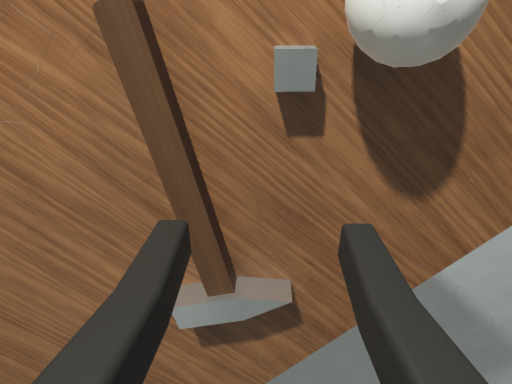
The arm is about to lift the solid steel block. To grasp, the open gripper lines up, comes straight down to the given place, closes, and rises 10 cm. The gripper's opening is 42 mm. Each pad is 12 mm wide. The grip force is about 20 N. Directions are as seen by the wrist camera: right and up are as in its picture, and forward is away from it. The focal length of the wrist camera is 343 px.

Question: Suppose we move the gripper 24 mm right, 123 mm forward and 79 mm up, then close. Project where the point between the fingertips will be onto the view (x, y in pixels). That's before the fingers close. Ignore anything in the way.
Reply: (296, 89)

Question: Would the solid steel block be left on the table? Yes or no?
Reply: No
